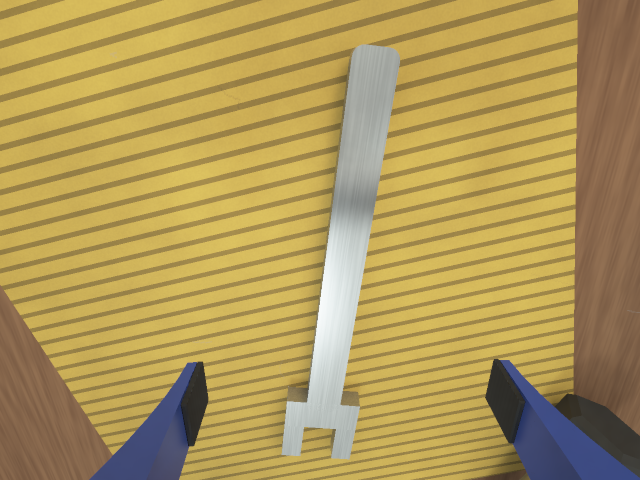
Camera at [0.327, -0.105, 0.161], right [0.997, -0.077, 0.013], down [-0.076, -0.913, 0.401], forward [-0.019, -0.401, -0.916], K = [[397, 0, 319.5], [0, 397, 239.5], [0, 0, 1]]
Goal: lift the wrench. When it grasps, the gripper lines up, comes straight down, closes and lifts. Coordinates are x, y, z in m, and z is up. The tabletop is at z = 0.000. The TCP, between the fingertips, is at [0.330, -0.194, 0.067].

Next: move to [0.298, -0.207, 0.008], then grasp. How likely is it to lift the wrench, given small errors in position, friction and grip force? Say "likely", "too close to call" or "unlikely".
too close to call
